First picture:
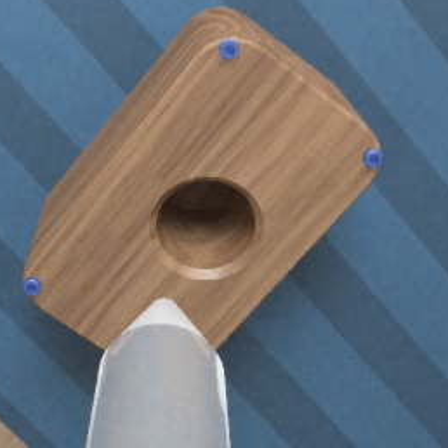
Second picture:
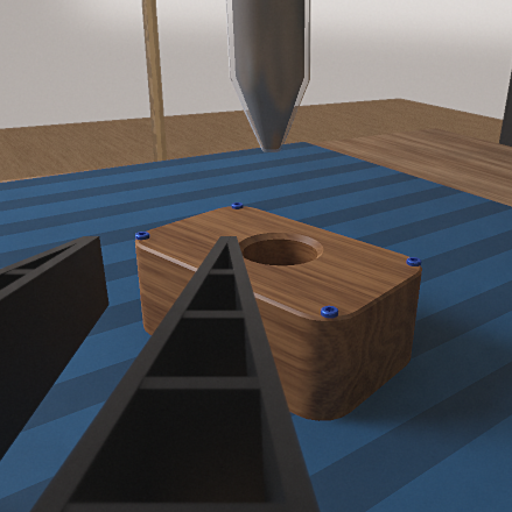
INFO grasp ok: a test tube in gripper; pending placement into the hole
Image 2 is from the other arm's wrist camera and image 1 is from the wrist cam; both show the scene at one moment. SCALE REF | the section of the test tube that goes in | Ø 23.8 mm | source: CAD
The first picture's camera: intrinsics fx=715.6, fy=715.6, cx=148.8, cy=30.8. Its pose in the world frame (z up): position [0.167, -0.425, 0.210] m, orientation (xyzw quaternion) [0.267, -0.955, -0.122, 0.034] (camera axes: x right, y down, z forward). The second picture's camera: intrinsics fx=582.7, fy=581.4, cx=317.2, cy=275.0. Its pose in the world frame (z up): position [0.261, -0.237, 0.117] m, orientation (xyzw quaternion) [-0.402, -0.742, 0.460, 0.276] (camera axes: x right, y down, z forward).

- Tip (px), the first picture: (164, 310)
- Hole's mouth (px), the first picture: (206, 229)
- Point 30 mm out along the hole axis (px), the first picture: (216, 297)
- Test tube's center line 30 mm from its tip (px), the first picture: (159, 413)
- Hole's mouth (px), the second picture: (280, 247)
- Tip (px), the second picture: (271, 150)
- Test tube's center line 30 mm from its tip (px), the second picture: (269, 47)
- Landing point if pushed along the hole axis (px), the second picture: (270, 261)
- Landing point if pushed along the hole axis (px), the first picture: (161, 221)

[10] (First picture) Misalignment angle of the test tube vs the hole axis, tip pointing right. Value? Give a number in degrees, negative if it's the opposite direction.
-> 2

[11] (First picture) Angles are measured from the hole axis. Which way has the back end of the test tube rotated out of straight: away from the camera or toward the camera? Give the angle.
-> Toward the camera, 2°

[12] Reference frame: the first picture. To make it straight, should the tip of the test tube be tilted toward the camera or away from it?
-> The tip should be tilted 2° toward the camera.

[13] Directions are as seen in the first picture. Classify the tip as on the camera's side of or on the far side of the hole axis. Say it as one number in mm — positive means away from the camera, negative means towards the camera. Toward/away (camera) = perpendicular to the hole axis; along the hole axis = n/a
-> -3.5

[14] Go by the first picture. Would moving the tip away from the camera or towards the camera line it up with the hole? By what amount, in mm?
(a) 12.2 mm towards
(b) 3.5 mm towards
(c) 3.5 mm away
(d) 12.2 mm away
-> c
